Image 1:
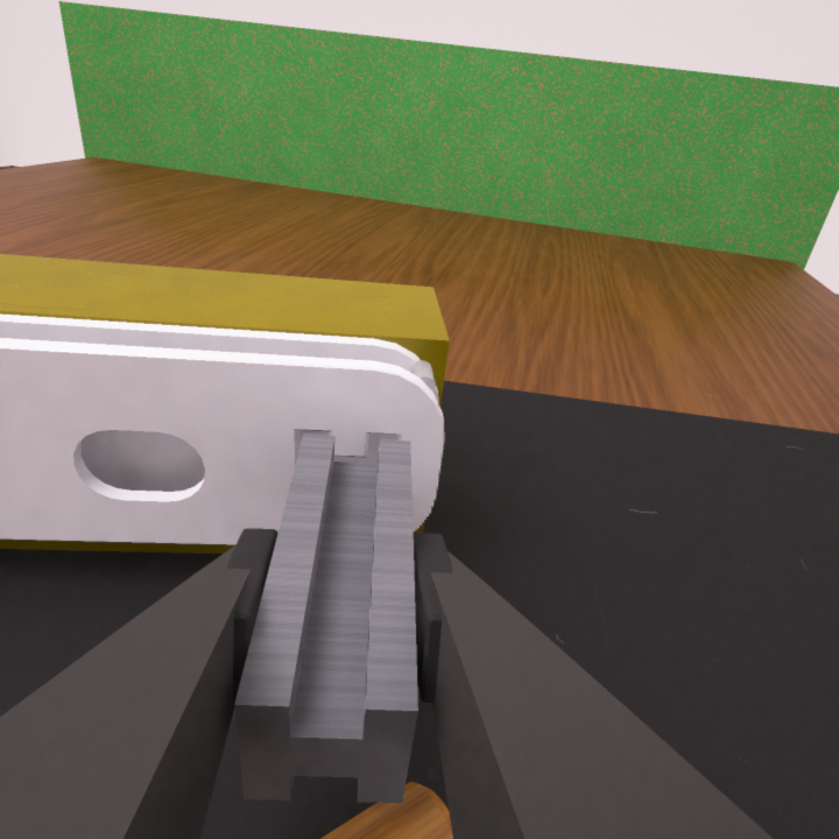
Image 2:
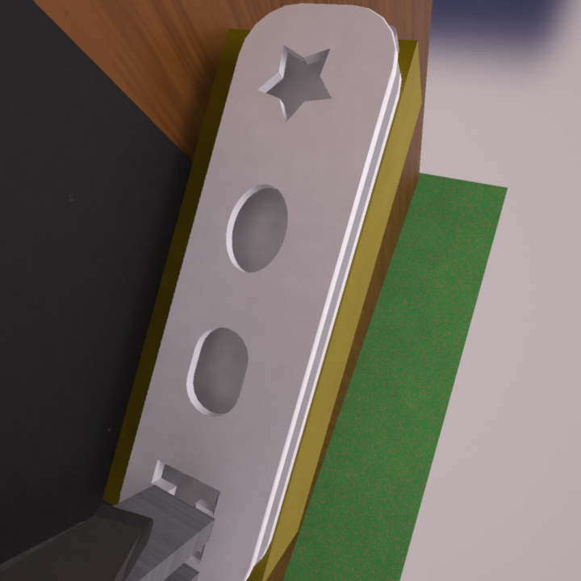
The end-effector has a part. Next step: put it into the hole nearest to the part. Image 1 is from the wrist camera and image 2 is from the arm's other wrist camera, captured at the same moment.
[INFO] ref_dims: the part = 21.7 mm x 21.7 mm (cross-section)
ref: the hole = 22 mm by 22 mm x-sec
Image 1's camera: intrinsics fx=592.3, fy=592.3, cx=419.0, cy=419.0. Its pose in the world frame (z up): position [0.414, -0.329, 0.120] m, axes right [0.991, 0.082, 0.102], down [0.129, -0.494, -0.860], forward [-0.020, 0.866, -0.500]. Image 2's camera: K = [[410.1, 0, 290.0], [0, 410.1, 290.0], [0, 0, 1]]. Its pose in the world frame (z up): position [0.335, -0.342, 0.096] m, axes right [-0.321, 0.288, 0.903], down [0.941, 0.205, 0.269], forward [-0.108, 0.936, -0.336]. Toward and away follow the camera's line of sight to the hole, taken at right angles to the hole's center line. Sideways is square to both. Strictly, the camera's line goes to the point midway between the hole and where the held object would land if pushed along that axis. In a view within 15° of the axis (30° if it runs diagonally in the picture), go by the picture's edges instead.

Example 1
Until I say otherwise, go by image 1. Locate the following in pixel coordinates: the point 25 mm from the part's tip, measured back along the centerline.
[345, 566]

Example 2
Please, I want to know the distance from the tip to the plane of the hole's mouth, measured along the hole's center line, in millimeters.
8.4

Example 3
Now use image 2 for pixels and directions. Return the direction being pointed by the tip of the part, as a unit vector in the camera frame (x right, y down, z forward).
[0.34, 0.10, 0.93]

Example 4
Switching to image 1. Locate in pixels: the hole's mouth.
[346, 475]

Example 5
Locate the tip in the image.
[354, 479]

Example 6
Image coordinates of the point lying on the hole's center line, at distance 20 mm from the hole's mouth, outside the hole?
[343, 534]

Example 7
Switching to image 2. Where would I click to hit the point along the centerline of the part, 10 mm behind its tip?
[149, 554]

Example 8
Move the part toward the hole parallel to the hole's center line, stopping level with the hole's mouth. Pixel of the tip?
[189, 523]

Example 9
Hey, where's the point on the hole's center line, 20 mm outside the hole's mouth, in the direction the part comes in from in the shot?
[133, 544]

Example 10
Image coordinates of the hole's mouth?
[178, 510]

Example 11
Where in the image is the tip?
[173, 537]

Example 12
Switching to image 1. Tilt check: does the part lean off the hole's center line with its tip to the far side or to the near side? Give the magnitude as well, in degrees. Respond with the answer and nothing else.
1 deg to the near side

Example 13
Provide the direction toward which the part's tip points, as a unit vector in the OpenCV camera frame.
[-0.03, -0.53, 0.85]

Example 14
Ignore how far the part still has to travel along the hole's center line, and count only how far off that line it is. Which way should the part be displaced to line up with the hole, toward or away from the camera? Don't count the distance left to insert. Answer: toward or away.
away

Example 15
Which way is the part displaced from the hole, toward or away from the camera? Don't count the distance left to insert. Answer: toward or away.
toward

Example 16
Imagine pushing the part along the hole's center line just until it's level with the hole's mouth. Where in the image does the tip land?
[355, 457]

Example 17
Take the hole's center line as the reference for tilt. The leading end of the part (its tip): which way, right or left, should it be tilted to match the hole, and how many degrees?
Left, 3°

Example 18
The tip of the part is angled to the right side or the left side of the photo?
It is angled to the right side.
